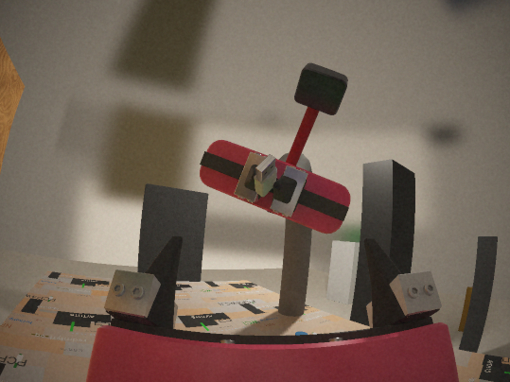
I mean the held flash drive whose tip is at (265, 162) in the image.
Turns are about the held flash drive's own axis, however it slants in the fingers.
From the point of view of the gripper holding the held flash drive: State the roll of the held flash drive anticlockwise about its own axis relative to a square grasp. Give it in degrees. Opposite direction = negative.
18.5

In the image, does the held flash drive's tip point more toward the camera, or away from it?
toward

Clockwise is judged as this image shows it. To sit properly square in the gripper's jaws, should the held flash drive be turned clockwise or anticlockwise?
anticlockwise

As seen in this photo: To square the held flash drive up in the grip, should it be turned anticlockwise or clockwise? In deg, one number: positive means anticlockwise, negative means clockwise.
18.5

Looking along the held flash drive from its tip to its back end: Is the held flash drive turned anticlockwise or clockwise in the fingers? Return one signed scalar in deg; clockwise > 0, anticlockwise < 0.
18.5
